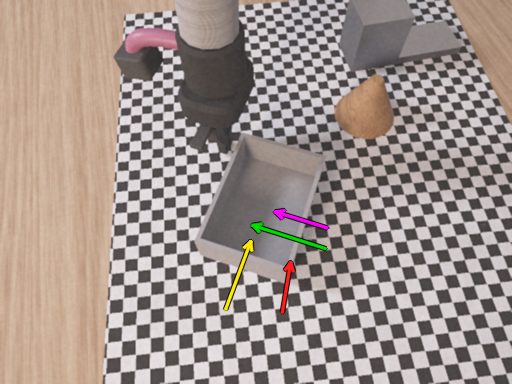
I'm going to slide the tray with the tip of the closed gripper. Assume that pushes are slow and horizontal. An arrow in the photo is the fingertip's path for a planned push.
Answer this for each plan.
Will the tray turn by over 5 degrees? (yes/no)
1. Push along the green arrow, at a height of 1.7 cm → yes
